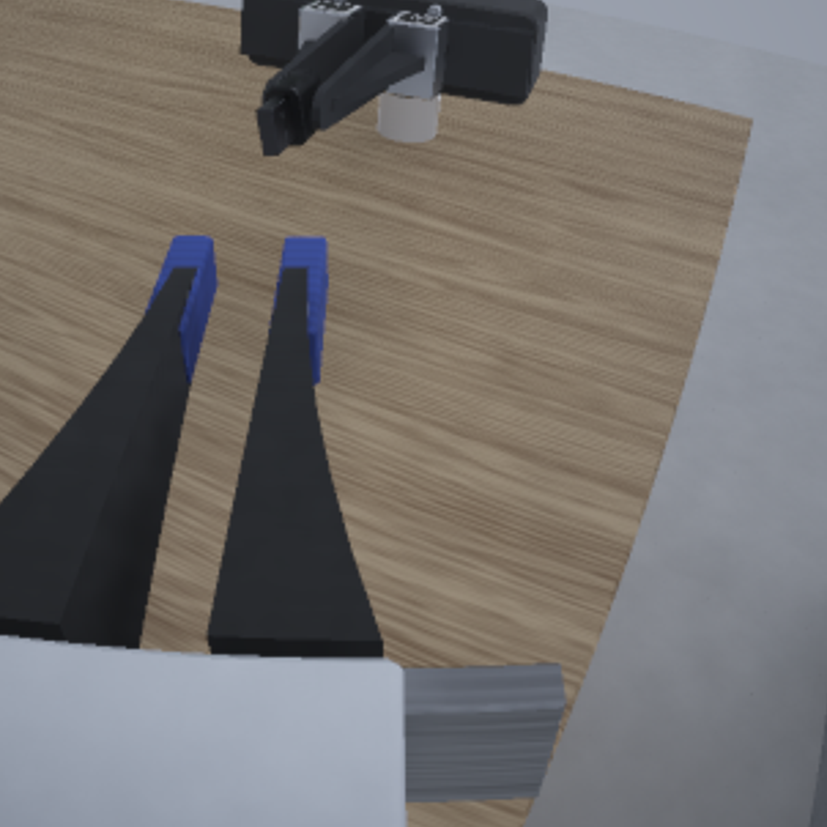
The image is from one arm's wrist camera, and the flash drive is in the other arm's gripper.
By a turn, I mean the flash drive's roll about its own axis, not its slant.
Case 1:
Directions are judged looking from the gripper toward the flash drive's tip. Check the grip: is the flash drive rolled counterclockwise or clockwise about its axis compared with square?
Clockwise
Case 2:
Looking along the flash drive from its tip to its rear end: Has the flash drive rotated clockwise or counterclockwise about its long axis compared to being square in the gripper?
Counterclockwise
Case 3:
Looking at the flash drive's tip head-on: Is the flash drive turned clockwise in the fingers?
No
